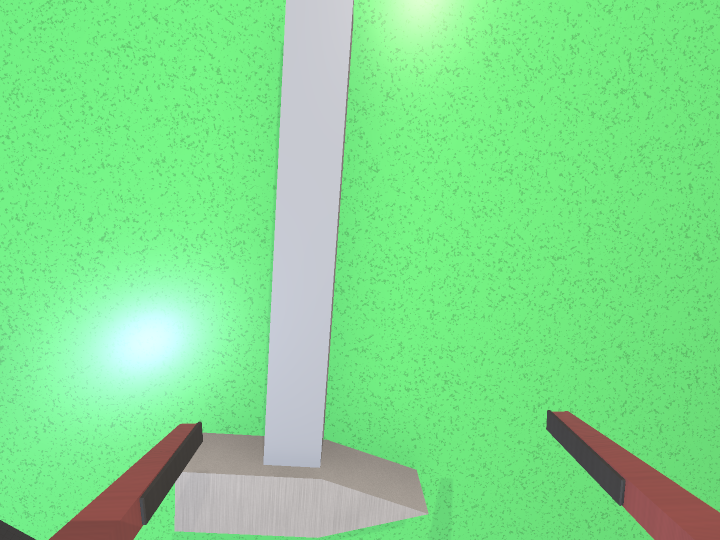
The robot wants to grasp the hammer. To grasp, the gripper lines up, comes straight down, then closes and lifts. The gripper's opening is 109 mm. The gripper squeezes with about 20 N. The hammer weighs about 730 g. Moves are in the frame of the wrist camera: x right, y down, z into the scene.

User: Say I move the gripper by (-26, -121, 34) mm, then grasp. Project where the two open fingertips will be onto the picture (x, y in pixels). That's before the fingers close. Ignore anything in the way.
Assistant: (177, 98) and (441, 95)

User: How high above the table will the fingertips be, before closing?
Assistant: 25 mm

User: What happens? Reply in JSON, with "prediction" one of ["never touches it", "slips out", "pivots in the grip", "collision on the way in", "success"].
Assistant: {"prediction": "never touches it"}
